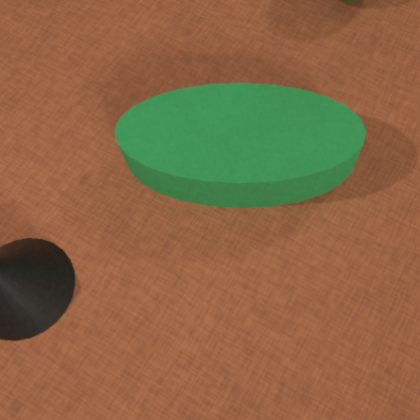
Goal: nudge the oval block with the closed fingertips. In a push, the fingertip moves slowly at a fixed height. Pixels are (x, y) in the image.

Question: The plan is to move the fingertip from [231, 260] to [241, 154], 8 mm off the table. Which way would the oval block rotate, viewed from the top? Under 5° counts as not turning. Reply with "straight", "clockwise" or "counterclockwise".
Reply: straight
